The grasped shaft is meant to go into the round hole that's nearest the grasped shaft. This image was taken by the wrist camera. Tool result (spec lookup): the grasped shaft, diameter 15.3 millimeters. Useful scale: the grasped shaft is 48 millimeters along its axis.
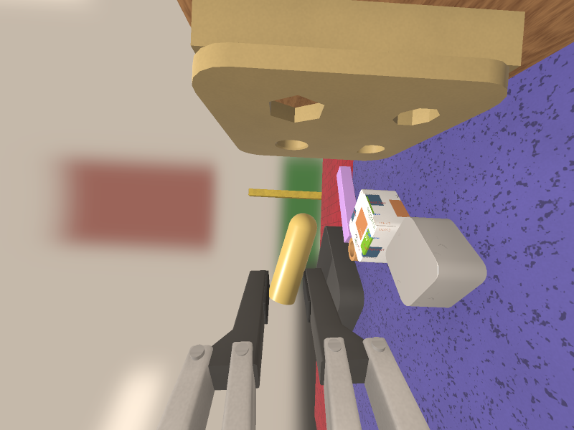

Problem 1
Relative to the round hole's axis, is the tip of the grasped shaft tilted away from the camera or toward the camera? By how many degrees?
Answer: 0 degrees

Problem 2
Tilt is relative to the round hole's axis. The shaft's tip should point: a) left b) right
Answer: a

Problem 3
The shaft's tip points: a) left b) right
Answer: b

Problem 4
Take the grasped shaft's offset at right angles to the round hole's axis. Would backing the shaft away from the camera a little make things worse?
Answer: No
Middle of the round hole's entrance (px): (291, 145)
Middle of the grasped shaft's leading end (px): (307, 214)
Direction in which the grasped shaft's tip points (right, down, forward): [0.29, -0.96, -0.04]

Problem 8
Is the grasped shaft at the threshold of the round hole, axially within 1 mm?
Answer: No
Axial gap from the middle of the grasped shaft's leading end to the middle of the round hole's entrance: 38.4 mm
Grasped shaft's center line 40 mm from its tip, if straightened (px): (303, 287)
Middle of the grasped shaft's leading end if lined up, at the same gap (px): (288, 212)
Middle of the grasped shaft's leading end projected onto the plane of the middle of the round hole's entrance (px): (310, 142)
